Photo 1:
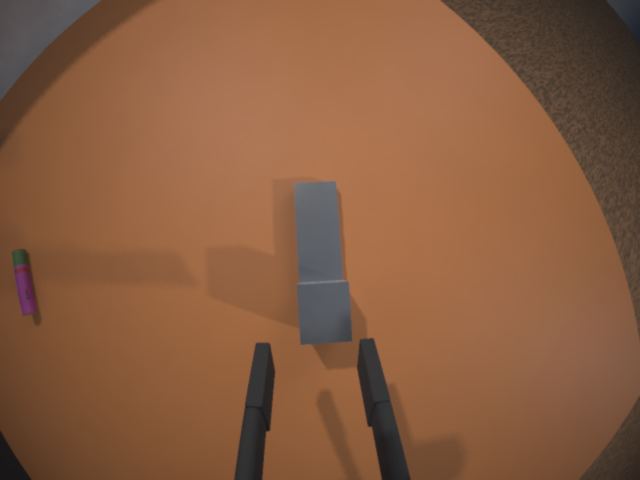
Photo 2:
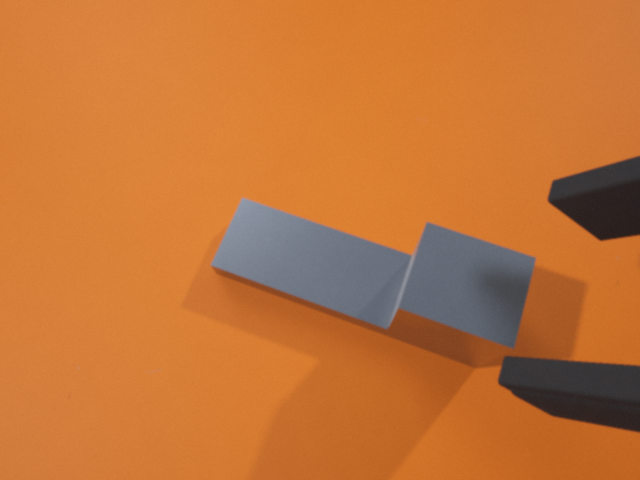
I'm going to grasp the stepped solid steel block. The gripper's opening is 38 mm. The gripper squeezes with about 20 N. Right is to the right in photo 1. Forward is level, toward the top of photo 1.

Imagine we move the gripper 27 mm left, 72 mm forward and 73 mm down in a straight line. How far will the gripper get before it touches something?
About 34 mm
